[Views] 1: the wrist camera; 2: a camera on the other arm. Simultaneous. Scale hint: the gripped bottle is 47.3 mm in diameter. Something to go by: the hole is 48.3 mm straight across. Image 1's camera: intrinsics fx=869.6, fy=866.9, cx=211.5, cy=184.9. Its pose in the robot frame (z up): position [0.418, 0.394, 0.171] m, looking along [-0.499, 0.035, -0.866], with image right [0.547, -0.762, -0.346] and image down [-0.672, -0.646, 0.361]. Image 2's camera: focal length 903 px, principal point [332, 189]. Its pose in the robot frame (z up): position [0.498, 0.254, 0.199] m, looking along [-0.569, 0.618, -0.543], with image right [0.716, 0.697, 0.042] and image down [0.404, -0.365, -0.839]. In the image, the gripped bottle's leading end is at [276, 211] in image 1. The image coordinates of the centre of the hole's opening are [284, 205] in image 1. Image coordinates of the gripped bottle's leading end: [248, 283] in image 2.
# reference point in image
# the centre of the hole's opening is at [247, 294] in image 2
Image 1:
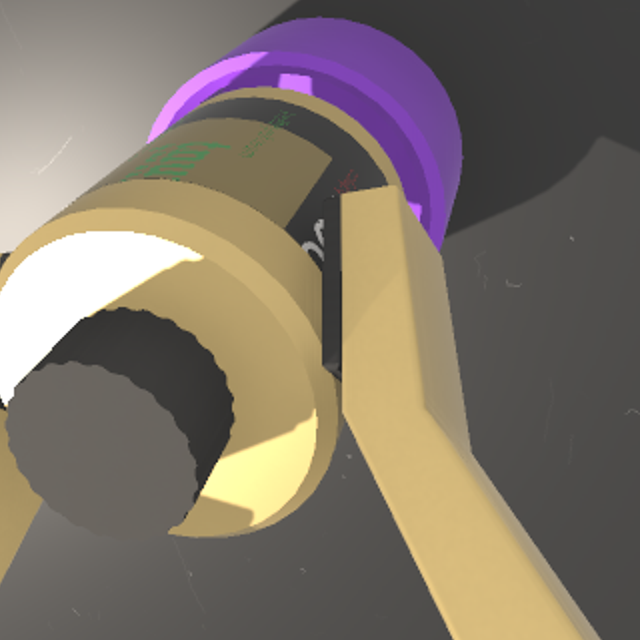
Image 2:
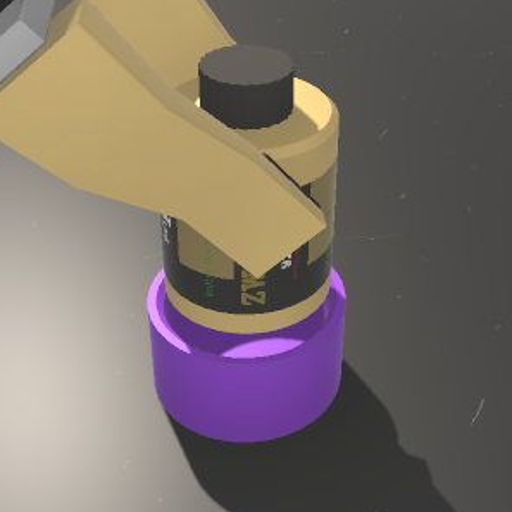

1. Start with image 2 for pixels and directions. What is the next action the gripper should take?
It's lined up and straight, so slide it straight in.
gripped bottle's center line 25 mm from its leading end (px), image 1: [230, 274]
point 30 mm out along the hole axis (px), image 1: [230, 279]
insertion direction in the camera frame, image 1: [0.35, -0.36, 0.87]
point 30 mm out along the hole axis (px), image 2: [246, 209]
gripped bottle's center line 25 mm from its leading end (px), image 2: [247, 211]
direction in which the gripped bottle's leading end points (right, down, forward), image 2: [-0.04, 0.84, 0.54]
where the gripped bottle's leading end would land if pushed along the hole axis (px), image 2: [248, 294]
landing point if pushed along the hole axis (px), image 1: [282, 203]
